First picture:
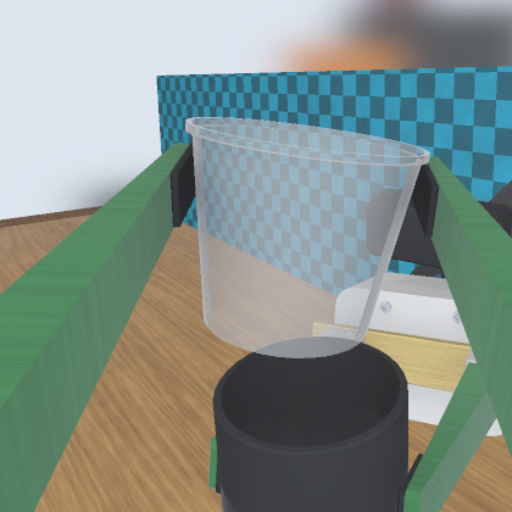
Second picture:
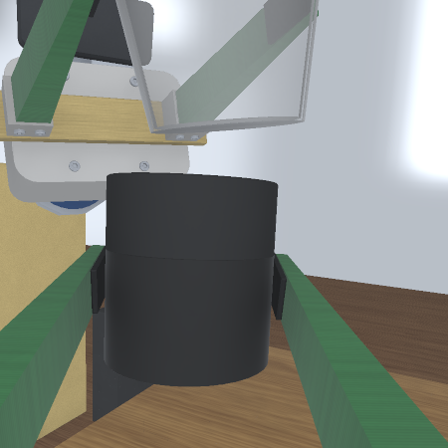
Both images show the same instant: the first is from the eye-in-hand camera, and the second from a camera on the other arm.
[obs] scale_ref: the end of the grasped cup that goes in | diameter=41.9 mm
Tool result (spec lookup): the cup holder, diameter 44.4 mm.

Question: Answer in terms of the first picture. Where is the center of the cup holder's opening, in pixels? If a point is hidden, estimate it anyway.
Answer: [311, 384]

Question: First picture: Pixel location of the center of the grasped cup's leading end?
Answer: [286, 318]

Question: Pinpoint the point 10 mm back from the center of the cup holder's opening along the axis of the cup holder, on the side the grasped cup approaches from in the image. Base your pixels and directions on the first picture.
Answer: [310, 348]

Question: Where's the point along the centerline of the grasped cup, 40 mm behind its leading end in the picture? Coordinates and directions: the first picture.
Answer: [306, 166]

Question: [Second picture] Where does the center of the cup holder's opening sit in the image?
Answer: [193, 180]

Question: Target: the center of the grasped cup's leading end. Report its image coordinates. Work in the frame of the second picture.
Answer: [227, 127]

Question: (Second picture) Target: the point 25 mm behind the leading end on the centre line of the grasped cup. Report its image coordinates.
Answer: [220, 27]

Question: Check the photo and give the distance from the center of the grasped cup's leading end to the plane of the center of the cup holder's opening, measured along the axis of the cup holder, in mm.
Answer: 14 mm

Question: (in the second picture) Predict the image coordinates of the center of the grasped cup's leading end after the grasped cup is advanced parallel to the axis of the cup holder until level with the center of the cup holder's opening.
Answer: [225, 180]

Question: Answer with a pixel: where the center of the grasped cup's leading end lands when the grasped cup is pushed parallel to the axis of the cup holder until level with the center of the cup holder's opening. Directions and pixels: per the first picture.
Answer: [289, 367]

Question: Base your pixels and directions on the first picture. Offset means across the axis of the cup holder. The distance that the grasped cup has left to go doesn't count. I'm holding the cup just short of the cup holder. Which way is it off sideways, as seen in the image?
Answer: Left.

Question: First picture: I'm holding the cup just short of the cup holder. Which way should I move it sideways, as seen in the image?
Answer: Right.

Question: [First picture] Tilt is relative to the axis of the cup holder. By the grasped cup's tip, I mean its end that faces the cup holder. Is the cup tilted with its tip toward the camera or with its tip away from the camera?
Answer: It's tilted 3° with its tip toward the camera.

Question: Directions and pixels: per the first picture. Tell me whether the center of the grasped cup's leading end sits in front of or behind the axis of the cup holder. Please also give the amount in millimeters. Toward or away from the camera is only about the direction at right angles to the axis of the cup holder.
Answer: Behind, 8 mm

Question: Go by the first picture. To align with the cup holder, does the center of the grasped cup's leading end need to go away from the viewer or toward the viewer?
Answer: Toward

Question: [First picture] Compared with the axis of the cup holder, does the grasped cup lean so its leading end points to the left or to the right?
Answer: Left
